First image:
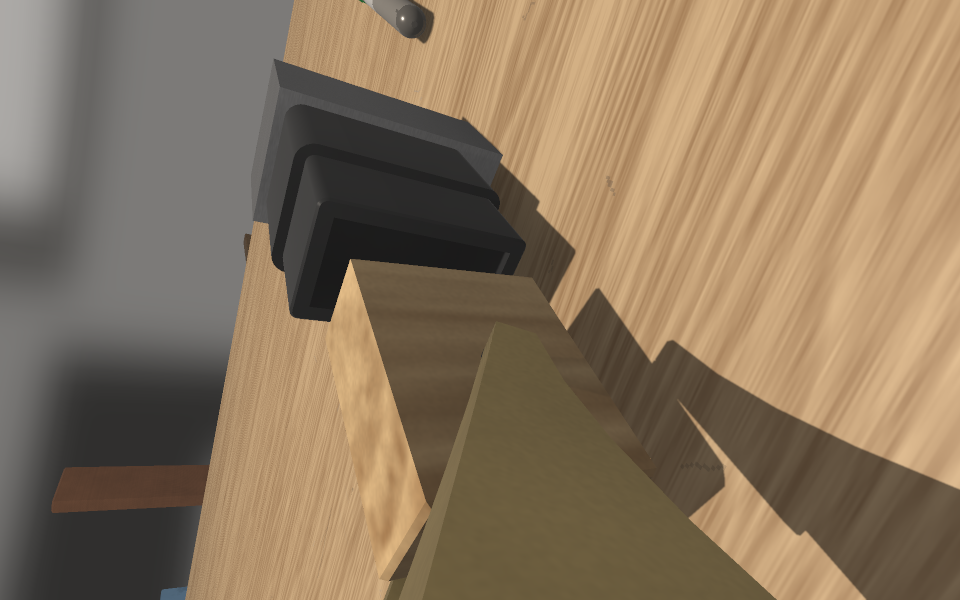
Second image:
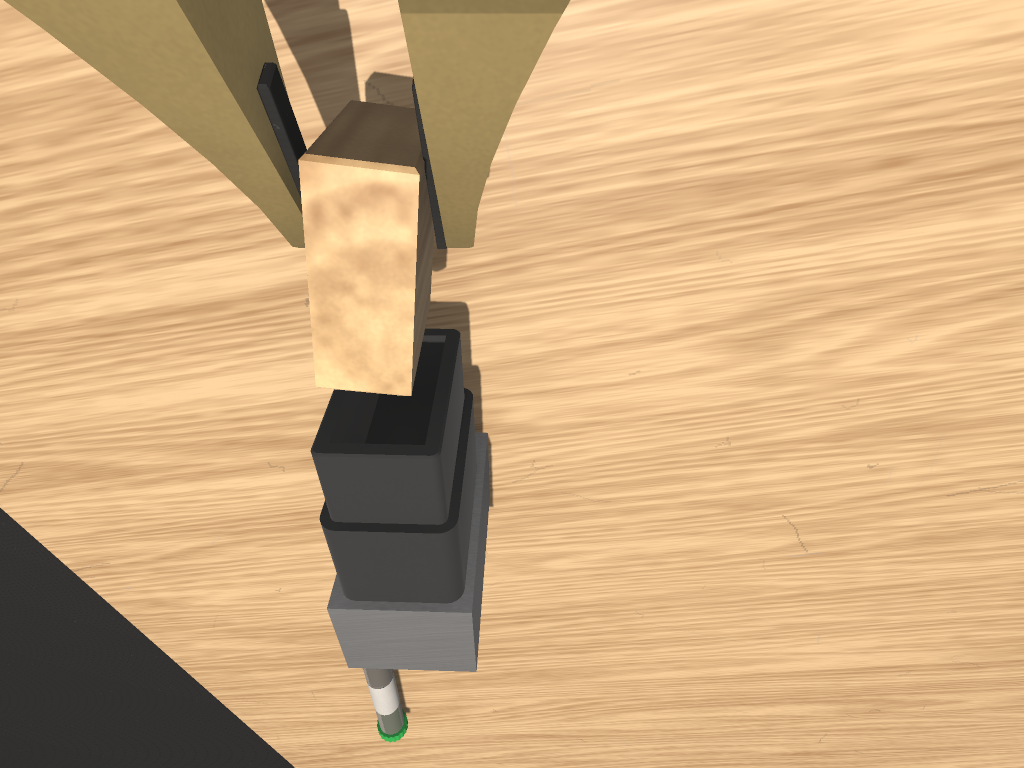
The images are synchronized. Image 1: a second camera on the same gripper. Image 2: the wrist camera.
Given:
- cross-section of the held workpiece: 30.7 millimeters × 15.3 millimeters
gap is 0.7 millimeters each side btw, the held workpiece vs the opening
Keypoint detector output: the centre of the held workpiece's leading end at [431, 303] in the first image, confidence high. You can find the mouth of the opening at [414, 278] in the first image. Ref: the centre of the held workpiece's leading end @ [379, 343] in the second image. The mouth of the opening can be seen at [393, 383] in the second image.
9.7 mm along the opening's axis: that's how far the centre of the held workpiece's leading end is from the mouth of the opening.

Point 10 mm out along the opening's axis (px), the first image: [429, 311]
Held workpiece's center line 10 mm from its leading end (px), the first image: [451, 349]
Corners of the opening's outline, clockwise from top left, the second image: [367, 334], [446, 335], [425, 445], [328, 442]
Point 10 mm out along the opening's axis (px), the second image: [386, 342]
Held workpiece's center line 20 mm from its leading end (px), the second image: [379, 241]
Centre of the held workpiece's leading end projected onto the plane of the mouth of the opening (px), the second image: [386, 383]
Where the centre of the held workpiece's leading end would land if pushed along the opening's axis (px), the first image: [416, 272]
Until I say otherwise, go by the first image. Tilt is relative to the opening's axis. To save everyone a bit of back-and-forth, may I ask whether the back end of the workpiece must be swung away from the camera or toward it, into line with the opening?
Toward
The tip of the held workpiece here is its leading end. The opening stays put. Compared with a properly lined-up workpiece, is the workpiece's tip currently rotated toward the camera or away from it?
The tip is rotated 8° toward the camera.
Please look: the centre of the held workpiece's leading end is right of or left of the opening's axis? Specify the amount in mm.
0.9 mm right
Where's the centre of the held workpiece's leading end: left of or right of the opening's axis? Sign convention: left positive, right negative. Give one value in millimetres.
-0.9
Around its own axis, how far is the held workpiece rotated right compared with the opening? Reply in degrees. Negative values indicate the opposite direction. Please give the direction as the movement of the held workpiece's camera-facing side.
-2
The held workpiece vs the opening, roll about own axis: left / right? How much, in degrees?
2 degrees left
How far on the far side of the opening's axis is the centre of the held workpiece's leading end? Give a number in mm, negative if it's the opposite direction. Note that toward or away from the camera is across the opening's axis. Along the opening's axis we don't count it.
-1.0
